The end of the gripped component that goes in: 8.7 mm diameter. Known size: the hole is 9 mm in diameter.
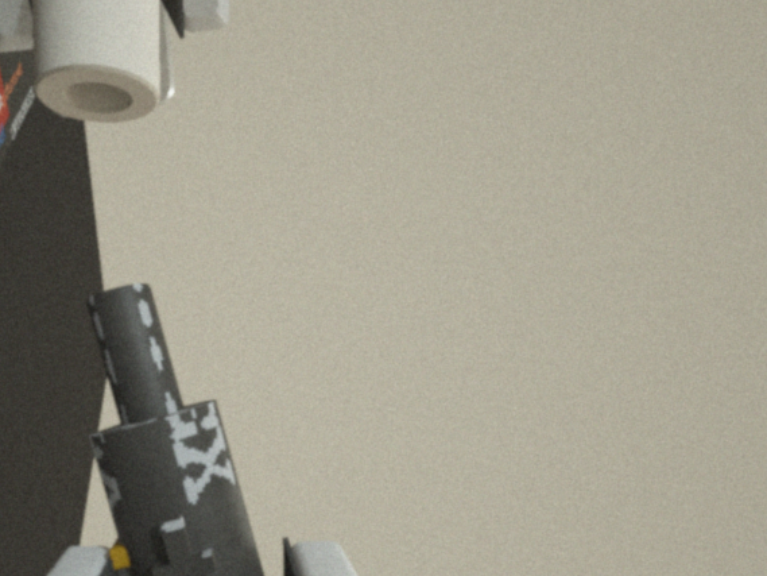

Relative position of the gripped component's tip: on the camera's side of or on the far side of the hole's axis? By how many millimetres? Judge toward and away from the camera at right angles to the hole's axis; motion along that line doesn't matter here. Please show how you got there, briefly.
Tip at (118, 292), hole at (98, 98)
Gap along the axis ≈ 25.3 mm
Pushed straight in, it lands at (116, 93)
Its miss has a component of 6.9 px towards the camera
Scale that way ≈ 3.5 px/mm
Offset = 6.9 / 3.5 = 2.0 mm
Answer: Camera's side, 2.0 mm
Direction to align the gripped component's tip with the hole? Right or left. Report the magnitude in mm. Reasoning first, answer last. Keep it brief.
Tip at (118, 292), hole at (98, 98)
Gap along the axis ≈ 25.3 mm
Pushed straight in, it lands at (116, 93)
Its miss has a component of 18.3 px right
Scale that way ≈ 7.9 px/mm
Offset = 18.3 / 7.9 = 2.3 mm
Answer: Left, 2.3 mm
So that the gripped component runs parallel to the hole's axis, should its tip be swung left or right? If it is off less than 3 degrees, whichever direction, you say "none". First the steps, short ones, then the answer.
Tip at (118, 292)
30 mm back along its center line: (179, 512)
If it were straight, that would be at (120, 519)
The difference has a component of 58.8 px right
At about 7.57 px/mm, that's 58.8 / 7.57 = 7.8 mm
Its rear end leans asin(7.8 / 30) = 15° that way, so its tip points left
Answer: Right
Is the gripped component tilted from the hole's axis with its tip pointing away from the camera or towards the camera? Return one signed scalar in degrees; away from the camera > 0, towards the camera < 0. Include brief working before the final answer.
If it were straight, the gripped component would be seen about 83° from end-on
It's seen about 81° from end-on
Its rear end leans 83 - 81 = 2° towards the camera, so its tip points away from the camera
Answer: 2
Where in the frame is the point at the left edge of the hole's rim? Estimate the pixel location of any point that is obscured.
(62, 95)
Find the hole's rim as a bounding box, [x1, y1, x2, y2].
[62, 82, 132, 113]
